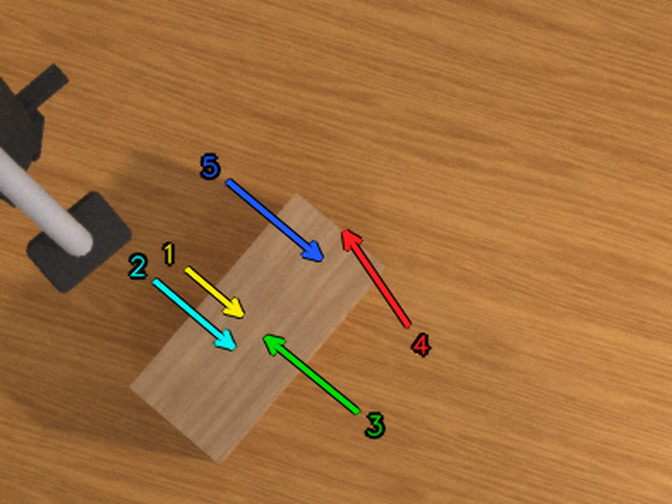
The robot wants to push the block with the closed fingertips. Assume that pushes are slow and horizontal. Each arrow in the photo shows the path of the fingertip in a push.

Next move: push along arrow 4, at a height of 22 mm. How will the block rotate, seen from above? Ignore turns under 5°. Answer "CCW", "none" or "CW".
CCW
